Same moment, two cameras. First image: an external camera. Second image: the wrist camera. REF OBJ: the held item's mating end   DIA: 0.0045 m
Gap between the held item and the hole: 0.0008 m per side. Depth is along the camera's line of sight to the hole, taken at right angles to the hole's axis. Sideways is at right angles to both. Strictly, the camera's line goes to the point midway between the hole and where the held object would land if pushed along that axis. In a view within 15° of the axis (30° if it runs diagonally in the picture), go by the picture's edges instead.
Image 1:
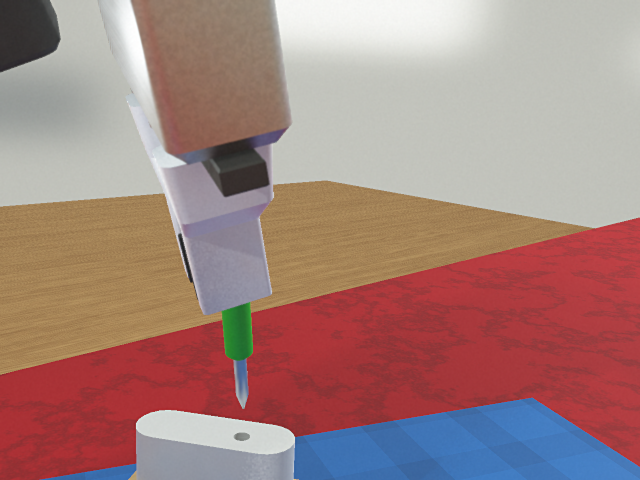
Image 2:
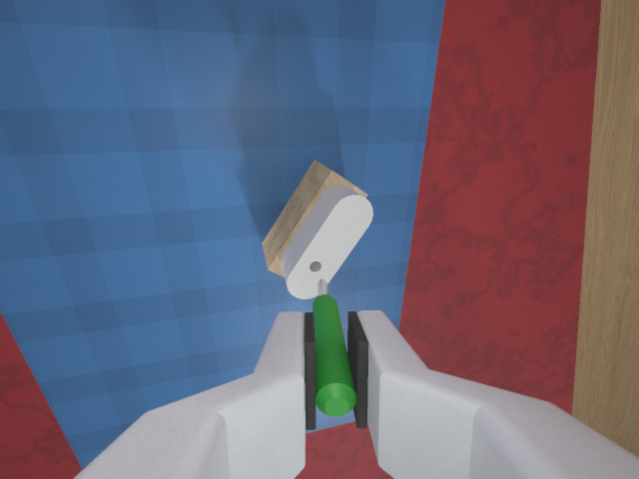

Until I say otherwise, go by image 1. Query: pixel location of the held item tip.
(243, 408)
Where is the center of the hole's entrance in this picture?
(241, 436)
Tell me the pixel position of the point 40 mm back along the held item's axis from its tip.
(236, 314)
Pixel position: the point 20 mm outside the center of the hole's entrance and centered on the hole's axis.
(242, 384)
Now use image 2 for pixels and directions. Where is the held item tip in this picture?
(321, 278)
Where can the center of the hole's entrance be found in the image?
(315, 266)
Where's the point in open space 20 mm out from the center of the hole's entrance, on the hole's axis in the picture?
(327, 288)
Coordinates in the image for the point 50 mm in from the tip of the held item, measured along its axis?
(329, 347)
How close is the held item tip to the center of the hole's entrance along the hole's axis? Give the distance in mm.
11.0 mm
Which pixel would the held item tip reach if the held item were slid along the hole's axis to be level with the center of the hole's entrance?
(315, 267)
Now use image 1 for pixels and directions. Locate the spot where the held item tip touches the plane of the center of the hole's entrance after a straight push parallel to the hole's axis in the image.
(242, 436)
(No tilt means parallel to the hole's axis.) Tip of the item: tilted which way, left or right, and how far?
4° to the right
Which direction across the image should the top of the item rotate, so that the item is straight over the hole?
Right
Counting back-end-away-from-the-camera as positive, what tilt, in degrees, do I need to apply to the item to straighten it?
15 degrees
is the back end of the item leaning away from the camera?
no
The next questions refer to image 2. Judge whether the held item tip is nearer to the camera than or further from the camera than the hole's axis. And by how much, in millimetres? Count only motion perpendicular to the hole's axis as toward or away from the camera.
further, 0.3 mm
